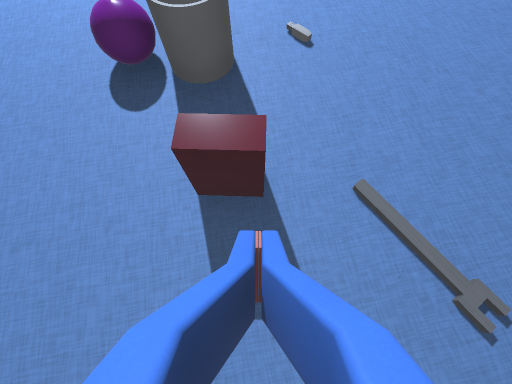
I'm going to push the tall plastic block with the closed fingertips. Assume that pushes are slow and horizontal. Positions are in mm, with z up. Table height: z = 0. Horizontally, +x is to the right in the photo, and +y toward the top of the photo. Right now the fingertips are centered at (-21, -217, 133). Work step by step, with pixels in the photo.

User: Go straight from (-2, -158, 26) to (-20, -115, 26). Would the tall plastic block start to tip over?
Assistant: Center of mass: (226, 161)
Path: (278, 208) to (258, 167)
The push is 26 mm up, and the edge of the base is 27 mm past the center of mass.
Tipping takes table friction over about 1.0, and most tables have less.
Answer: No
